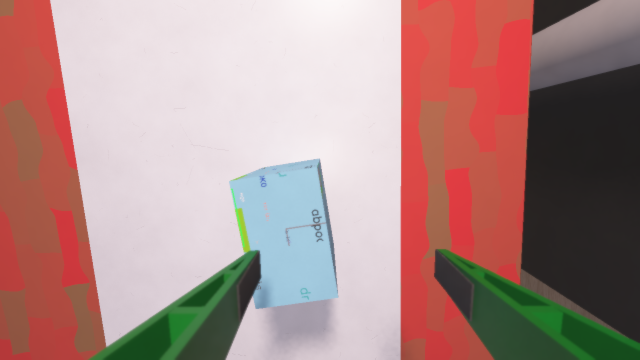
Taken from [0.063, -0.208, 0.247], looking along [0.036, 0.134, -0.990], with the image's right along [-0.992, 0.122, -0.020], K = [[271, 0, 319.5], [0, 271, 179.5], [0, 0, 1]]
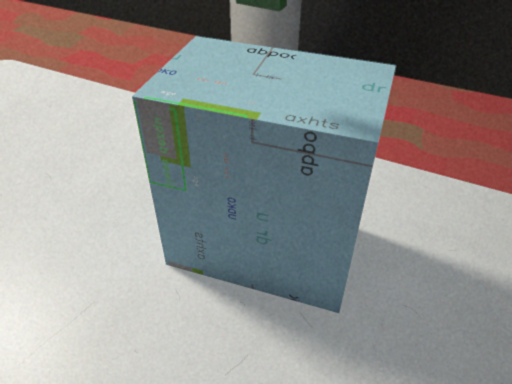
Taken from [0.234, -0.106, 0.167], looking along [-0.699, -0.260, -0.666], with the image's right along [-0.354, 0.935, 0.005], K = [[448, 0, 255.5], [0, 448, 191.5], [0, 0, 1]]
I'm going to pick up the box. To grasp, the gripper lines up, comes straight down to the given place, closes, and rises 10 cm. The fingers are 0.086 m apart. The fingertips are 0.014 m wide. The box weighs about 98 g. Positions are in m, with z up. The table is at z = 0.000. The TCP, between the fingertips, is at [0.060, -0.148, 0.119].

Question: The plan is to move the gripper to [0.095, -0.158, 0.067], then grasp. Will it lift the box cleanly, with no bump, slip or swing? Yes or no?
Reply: Yes
